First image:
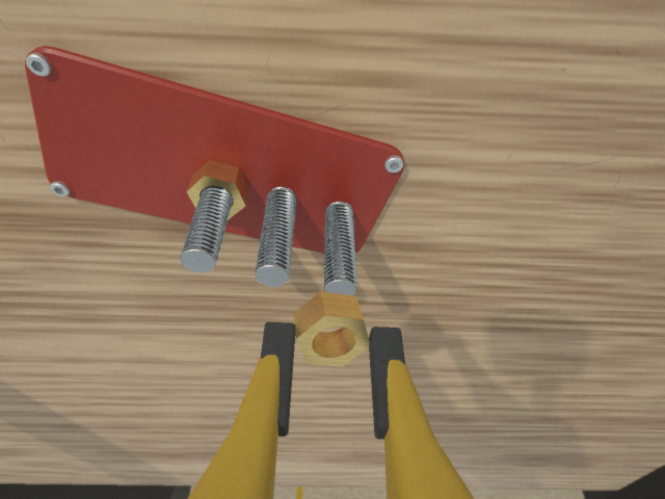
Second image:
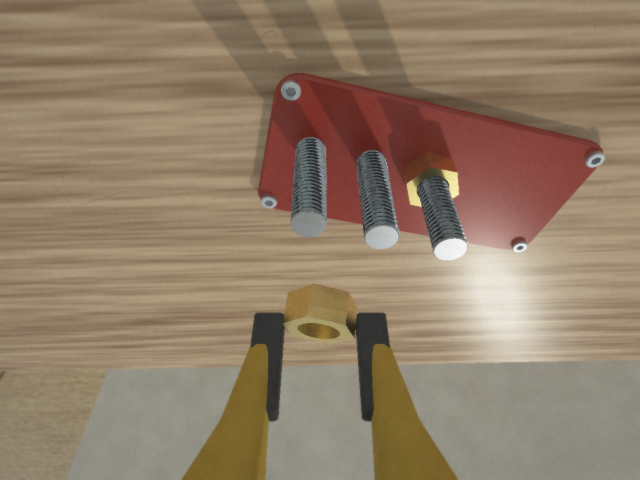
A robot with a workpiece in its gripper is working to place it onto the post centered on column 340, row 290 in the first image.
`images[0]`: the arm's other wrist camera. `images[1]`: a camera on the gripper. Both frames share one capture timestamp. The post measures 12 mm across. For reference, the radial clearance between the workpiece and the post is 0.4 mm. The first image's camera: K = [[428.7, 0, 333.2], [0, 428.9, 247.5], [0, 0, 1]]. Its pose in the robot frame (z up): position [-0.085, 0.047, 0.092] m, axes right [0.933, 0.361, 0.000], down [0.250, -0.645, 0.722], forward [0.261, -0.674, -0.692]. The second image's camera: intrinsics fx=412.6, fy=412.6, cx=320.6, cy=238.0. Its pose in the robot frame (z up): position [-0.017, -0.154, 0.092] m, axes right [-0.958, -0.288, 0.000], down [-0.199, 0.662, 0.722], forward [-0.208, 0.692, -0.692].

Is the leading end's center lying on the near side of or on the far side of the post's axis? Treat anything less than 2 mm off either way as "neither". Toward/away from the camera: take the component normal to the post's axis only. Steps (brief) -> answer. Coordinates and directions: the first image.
The first image: leading end at (329, 317), post at (340, 290)
The second image: leading end at (323, 299), post at (308, 225)
Let g be the gap along the axis, d the offset away from the first image's camera, and s the offset to the right in the first image
s ≈ -3.7 mm
In the first image it looks 7.8 mm out along the axis: 0.79 g + 0.62 d + 0.01 s = 7.8
In the second image it looks 22.6 mm out along the axis: 0.7 g - 0.71 d + 0.09 s = 22.6
Solving: g = 19.9 mm, d = -12.7 mm
Answer: near side
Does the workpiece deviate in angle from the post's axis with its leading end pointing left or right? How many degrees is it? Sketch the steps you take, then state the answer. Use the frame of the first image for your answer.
Leading end at (329, 317)
10 mm back along its center line: (334, 341)
If it were straight, that would be at (328, 346)
The difference has a component of 5.5 px right
At about 3.53 px/mm, that's 5.5 / 3.53 = 1.6 mm
Its rear end leans asin(1.6 / 10) = 9° that way, so its leading end points left
Answer: 9 deg left
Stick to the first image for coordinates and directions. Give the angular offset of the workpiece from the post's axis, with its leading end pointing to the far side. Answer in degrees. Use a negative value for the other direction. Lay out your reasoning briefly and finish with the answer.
Leading end at (329, 317)
10 mm back along its center line: (334, 341)
If it were straight, that would be at (328, 346)
The difference has a component of 3.5 px to the near side
At about 1.87 px/mm, that's 3.5 / 1.87 = 1.9 mm
Its rear end leans asin(1.9 / 10) = 11° that way, so its leading end points to the far side
Answer: 11
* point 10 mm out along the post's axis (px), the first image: (340, 314)
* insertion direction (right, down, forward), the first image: [0.00, -0.72, 0.69]
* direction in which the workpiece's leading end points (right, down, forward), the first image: [-0.16, -0.57, 0.81]
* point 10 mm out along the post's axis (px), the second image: (307, 248)
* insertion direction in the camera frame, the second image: [0.00, -0.72, 0.69]
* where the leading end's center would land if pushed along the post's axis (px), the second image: (323, 251)
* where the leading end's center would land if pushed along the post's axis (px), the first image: (329, 267)
